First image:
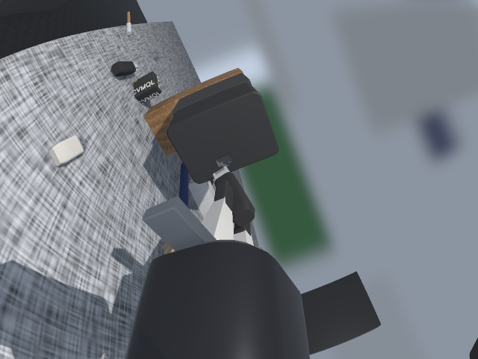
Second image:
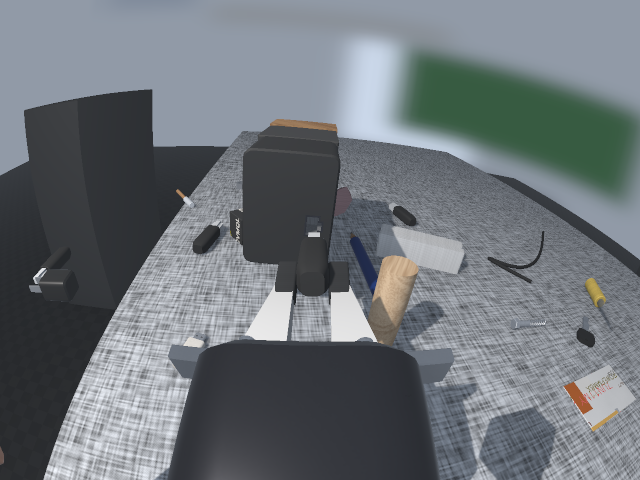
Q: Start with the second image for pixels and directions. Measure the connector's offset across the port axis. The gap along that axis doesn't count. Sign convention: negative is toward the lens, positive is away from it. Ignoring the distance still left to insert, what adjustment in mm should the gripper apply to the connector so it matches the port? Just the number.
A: -4
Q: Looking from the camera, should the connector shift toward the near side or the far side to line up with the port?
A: Near side
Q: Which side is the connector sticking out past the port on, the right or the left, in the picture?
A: right
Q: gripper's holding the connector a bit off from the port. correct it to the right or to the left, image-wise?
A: to the left
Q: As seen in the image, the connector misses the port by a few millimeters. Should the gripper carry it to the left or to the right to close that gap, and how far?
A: To the left, 2 mm
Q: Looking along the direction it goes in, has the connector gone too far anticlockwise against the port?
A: Yes
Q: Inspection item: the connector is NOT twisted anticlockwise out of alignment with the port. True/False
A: False
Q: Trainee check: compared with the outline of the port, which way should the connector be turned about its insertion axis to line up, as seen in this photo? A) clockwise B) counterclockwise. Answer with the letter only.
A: A
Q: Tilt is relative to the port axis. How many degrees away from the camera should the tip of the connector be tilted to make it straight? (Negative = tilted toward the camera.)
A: -11°
